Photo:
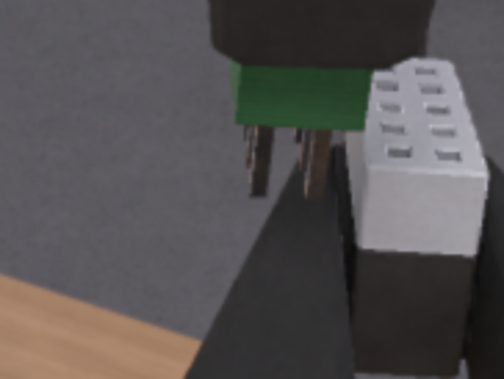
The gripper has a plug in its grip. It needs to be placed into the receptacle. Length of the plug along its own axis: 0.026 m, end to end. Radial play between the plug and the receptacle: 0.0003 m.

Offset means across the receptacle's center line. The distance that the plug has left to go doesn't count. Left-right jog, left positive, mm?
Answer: -13.7 mm
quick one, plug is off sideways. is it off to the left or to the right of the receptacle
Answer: to the left
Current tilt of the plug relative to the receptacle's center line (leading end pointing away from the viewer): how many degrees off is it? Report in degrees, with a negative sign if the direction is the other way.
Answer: 0.8
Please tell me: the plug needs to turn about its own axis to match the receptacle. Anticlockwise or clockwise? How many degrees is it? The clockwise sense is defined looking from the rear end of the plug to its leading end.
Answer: Clockwise, 5.3°
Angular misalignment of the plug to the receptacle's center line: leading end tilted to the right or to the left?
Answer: Left
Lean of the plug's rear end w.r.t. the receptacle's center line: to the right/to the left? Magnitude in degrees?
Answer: Right, 2.3°
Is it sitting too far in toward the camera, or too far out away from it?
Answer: Too far in toward the camera
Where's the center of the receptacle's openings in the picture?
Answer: [413, 107]
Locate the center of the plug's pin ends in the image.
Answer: [275, 139]
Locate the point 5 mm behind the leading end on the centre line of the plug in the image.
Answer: [281, 93]
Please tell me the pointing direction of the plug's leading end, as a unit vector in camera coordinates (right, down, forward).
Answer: [-0.11, 0.93, 0.36]
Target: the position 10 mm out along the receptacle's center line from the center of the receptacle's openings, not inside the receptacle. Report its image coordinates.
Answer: [424, 20]
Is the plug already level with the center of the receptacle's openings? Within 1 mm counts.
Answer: Yes
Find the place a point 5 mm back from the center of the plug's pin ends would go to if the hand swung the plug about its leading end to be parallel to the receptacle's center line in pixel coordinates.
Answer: [279, 93]
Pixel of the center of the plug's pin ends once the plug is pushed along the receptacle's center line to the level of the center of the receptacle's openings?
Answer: [275, 145]
